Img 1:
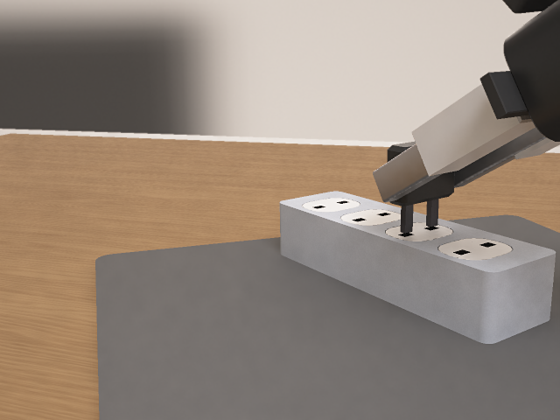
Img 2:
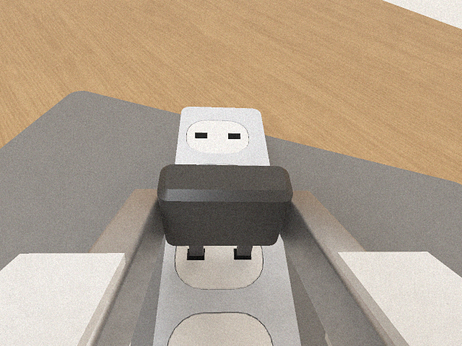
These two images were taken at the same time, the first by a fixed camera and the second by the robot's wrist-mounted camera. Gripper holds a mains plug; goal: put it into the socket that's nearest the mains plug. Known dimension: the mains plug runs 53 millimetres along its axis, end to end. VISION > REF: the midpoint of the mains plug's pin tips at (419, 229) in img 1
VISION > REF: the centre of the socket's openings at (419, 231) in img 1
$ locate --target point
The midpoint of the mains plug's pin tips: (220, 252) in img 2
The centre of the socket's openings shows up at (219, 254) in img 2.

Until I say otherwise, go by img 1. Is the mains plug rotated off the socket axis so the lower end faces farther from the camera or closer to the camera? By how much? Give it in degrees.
0 degrees
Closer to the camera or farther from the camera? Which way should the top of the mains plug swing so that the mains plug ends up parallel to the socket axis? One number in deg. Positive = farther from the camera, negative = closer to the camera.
0
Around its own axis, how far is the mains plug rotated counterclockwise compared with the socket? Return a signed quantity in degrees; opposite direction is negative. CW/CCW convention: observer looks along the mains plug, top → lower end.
0
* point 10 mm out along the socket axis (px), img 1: (419, 215)
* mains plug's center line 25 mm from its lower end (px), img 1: (420, 189)
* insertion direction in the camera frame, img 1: [0.02, 0.97, 0.25]
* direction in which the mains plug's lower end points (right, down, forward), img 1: [0.02, 0.97, 0.25]
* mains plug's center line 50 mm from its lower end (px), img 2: (225, 183)
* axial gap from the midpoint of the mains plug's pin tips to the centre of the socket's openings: 1.4 mm
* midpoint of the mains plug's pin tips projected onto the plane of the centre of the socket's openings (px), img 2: (220, 253)
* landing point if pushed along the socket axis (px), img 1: (419, 231)
